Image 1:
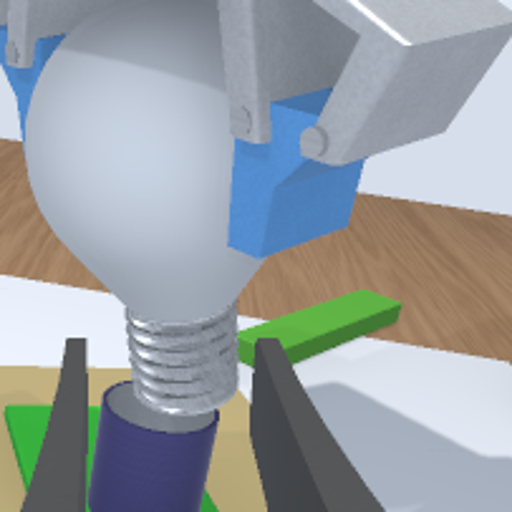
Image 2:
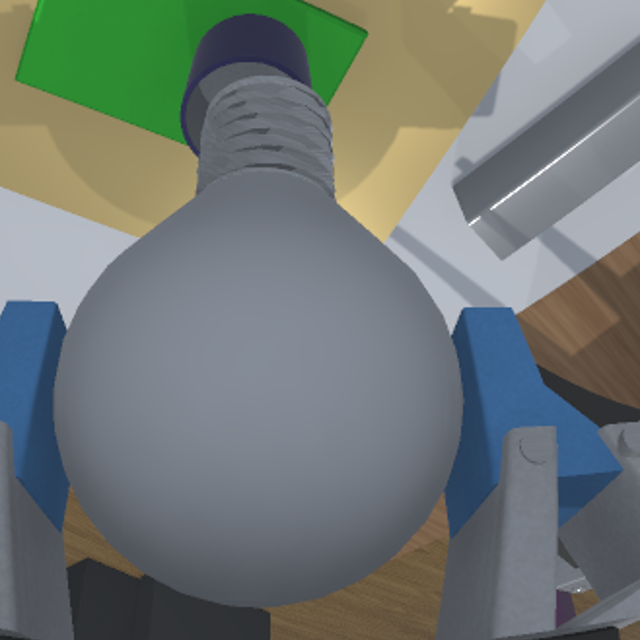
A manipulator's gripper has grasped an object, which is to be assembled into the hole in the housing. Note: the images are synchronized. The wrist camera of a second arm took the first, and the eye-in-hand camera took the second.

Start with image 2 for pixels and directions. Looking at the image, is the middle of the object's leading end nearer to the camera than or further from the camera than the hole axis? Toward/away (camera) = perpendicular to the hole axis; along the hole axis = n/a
nearer
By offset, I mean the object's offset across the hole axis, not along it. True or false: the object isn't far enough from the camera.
True
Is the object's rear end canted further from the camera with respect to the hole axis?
yes
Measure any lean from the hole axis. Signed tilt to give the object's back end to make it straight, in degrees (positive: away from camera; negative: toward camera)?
-16.2°
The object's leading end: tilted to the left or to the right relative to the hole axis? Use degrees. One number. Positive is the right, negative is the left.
0.9
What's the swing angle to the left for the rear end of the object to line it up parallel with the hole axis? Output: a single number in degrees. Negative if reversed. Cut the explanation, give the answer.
-0.9
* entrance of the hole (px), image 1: x=160, y=405
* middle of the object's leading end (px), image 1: x=185, y=386
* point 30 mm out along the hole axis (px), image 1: x=181, y=290
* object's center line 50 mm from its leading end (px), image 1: x=173, y=191
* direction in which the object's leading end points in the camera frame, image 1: [0.11, 0.84, 0.53]
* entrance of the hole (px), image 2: x=247, y=119
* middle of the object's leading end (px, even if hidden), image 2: x=267, y=121
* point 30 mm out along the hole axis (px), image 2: x=243, y=196
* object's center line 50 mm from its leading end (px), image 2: x=260, y=343
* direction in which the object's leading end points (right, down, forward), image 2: [0.04, -0.80, 0.60]
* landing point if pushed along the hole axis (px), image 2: x=267, y=107
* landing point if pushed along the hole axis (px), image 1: x=181, y=410
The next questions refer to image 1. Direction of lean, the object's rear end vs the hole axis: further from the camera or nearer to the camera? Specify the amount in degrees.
nearer, 11.0°
